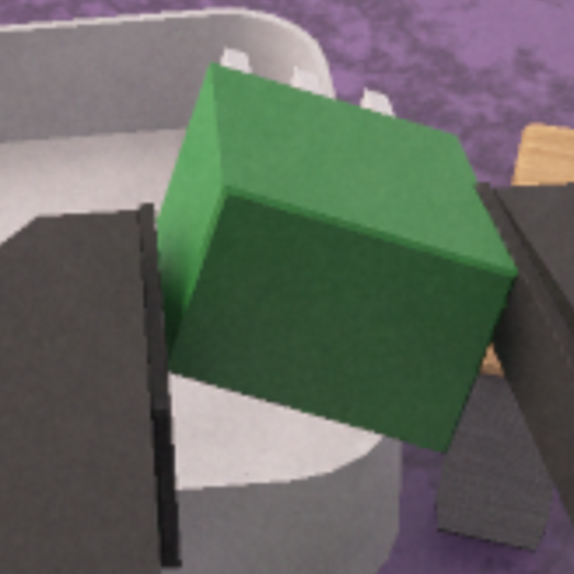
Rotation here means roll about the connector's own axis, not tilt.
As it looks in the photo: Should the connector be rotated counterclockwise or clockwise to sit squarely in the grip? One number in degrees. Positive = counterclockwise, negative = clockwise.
21
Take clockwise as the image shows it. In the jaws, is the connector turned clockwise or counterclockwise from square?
Clockwise
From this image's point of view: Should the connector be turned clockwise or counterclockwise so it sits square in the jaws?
Counterclockwise
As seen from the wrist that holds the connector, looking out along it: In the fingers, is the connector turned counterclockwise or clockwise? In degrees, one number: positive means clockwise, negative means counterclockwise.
21
